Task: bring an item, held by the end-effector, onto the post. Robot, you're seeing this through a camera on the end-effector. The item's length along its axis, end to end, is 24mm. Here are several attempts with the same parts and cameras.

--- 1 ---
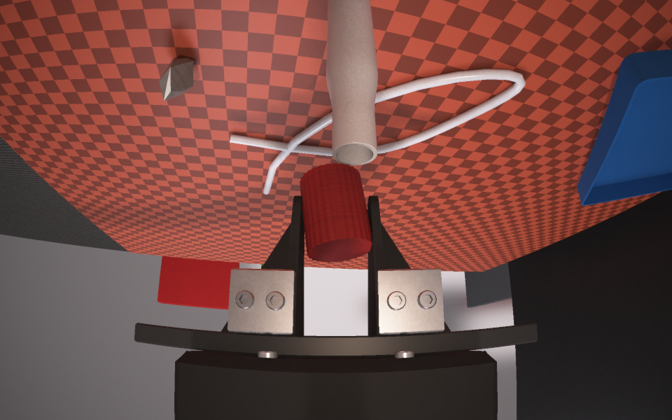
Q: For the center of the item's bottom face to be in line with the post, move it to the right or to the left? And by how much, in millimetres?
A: right, 7.6 mm
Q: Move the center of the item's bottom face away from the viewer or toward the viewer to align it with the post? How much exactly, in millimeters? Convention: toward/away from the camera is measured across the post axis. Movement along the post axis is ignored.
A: toward, 12.1 mm

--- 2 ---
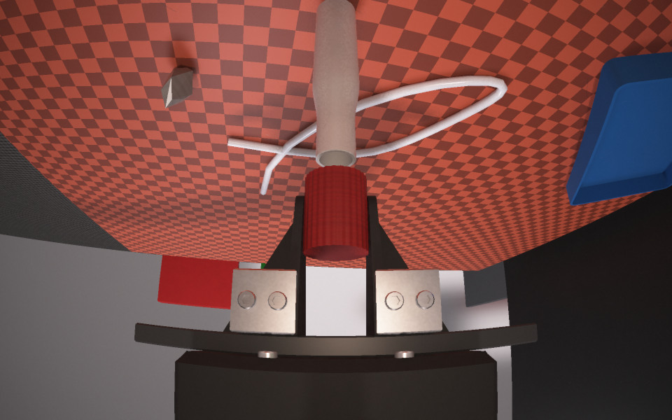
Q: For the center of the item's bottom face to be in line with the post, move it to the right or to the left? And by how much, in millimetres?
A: 0.0 mm
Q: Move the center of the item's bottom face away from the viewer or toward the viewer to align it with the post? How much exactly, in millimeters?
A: 0.0 mm

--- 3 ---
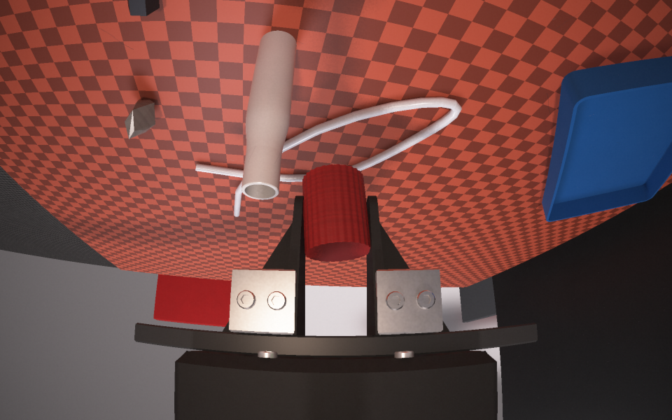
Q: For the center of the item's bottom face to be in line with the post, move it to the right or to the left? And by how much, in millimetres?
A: left, 24.3 mm
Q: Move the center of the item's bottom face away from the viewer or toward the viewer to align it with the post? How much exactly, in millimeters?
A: away, 12.4 mm

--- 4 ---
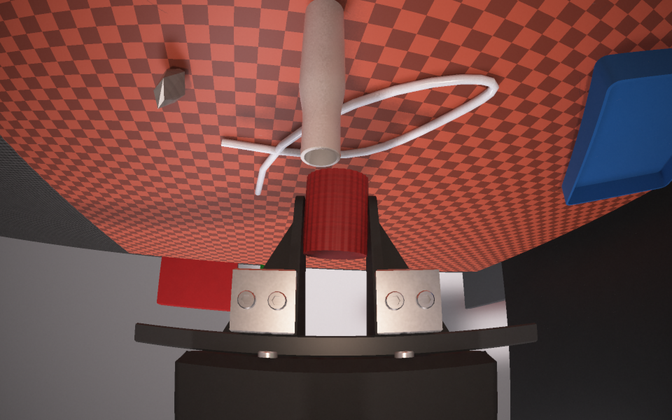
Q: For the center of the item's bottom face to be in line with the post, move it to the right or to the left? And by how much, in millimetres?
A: left, 5.7 mm
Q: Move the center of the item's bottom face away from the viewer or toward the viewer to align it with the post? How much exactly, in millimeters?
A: away, 1.0 mm

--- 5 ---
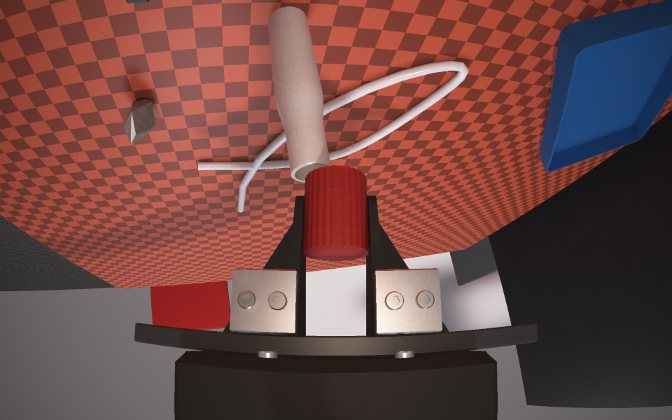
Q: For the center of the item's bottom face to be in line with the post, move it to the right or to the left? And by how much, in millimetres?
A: left, 7.4 mm
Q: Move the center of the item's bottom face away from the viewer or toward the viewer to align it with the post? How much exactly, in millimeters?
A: 0.0 mm

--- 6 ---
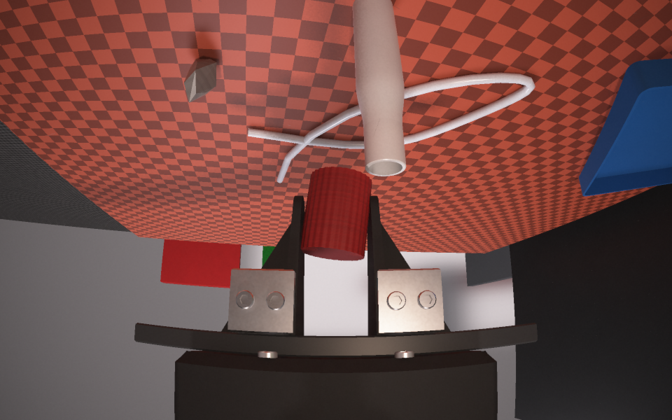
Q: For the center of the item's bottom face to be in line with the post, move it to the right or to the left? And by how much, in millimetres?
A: right, 14.4 mm

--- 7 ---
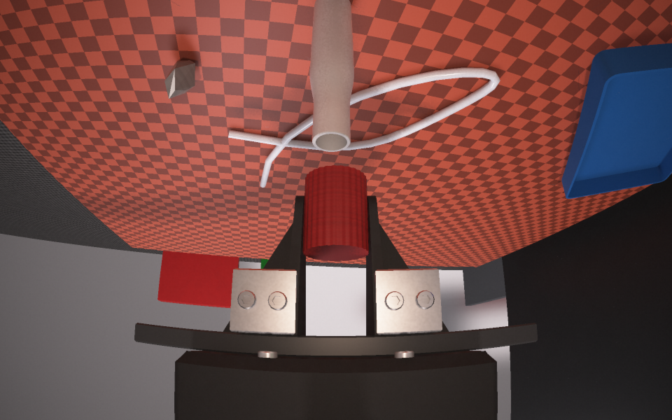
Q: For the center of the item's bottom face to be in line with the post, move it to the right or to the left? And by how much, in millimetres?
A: left, 1.5 mm
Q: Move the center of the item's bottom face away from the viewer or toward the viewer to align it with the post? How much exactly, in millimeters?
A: away, 2.8 mm

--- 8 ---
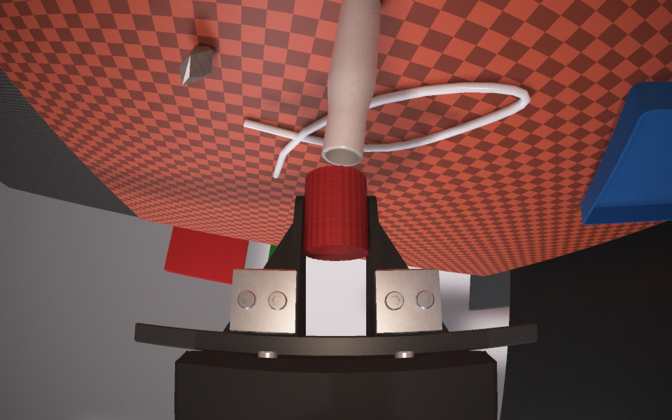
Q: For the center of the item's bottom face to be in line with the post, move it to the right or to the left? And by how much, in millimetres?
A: right, 1.0 mm
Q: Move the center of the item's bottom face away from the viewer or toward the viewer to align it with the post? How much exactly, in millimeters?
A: toward, 2.0 mm
